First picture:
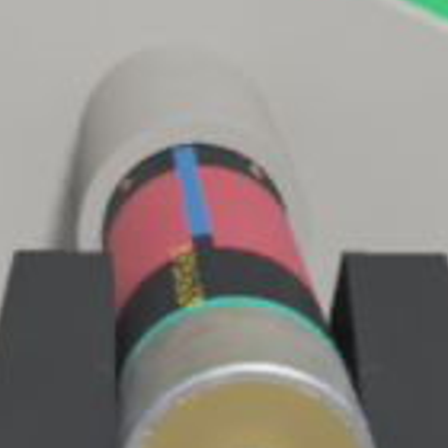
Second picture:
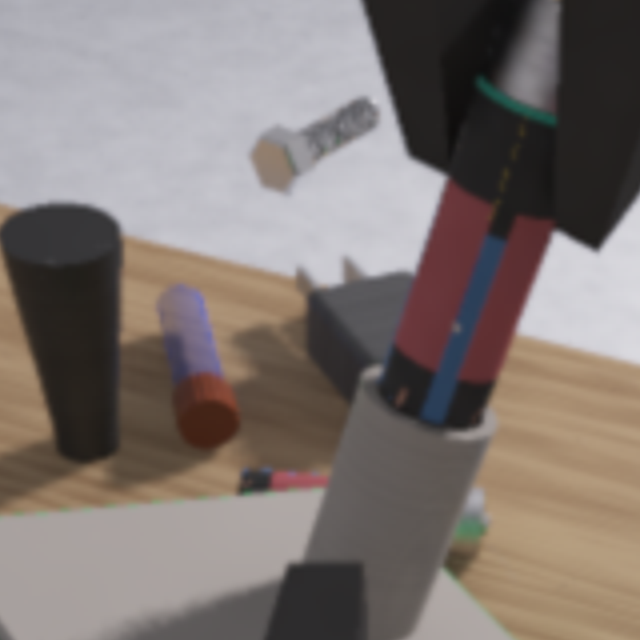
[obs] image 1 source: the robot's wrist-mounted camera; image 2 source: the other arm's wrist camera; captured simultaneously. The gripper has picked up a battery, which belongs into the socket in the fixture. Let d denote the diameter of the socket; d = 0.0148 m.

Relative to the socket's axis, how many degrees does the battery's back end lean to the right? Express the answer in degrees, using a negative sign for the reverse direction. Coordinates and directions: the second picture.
0
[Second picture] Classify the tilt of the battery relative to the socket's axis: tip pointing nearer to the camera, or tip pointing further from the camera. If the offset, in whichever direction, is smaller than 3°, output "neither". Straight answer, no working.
neither
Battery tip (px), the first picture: (195,233)
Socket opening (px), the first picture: (194,234)
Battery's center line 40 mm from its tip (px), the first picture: (234,422)
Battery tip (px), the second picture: (430,399)
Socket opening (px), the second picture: (429,400)
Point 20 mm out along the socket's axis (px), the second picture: (482,255)
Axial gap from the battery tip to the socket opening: 0.2 mm
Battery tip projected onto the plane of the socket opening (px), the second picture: (430,400)
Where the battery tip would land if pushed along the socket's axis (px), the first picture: (194,233)
